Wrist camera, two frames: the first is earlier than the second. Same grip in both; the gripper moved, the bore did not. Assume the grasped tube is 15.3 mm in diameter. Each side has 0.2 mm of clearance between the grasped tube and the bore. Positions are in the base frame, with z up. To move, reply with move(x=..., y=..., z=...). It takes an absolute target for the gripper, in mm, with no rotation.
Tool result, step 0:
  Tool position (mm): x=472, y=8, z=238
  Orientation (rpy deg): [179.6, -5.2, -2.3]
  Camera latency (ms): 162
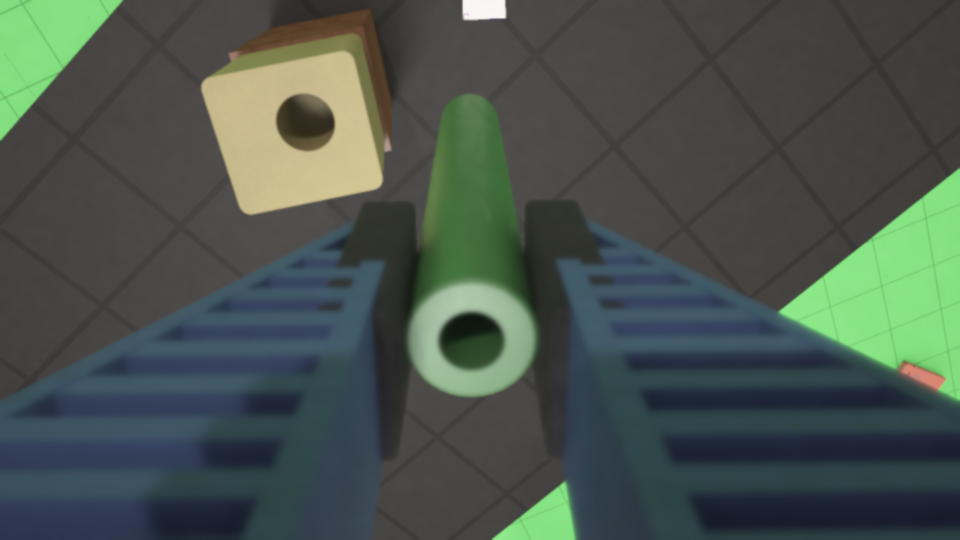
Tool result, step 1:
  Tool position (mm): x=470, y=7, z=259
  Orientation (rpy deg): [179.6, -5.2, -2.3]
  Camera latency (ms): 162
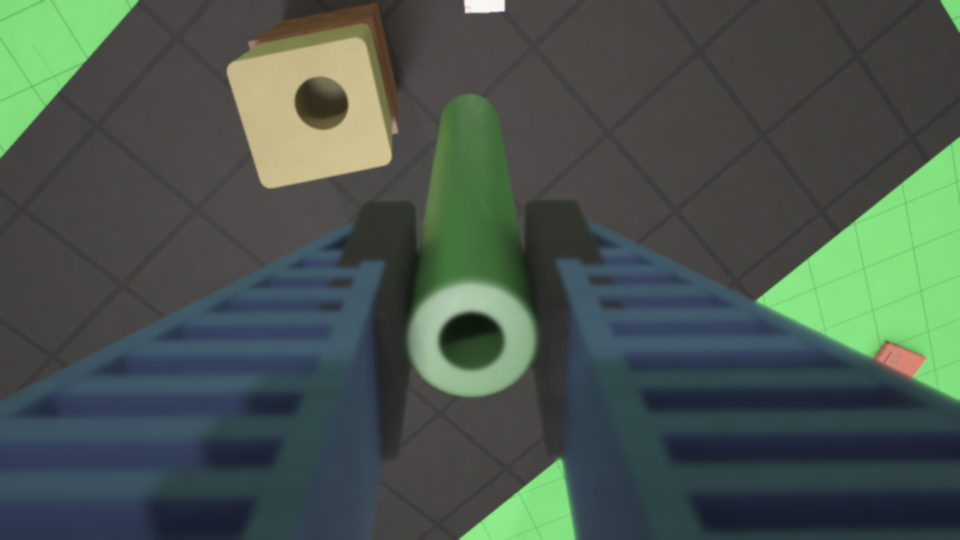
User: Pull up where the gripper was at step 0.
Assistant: x=472, y=8, z=238
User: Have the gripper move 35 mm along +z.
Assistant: move(x=470, y=7, z=294)
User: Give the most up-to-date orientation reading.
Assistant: [179.6, -5.2, -2.3]
